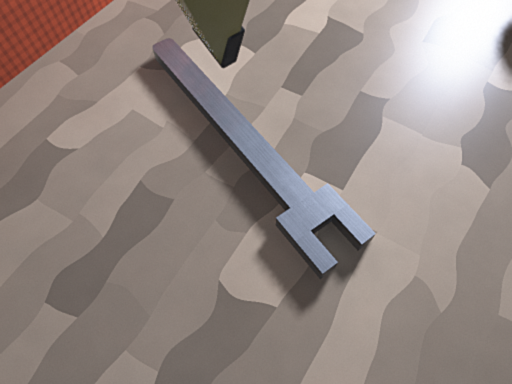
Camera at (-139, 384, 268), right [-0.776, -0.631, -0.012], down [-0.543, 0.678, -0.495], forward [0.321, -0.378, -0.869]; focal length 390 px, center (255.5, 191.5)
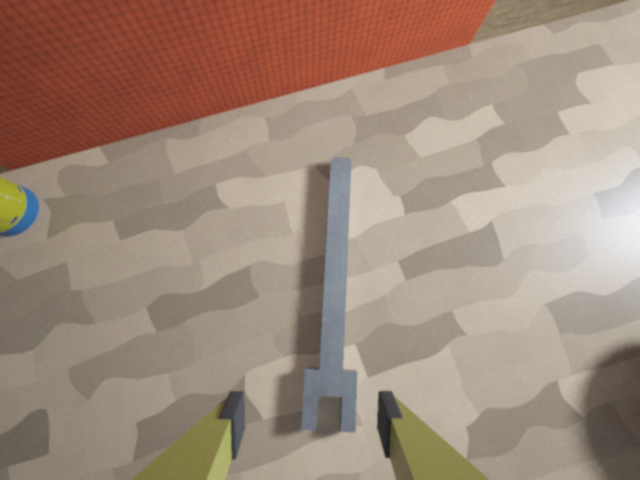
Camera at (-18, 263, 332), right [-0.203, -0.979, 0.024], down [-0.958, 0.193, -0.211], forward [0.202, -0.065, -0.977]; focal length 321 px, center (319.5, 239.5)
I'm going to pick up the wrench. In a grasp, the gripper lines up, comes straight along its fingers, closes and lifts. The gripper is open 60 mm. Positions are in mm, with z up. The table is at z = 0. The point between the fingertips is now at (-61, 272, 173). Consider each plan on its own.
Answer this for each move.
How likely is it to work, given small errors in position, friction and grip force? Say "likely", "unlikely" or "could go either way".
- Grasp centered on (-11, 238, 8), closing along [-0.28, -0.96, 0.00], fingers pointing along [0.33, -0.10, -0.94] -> likely
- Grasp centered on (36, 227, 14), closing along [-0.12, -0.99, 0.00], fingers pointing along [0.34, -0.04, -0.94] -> unlikely
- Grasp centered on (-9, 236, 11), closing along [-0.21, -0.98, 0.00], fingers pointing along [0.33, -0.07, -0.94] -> likely
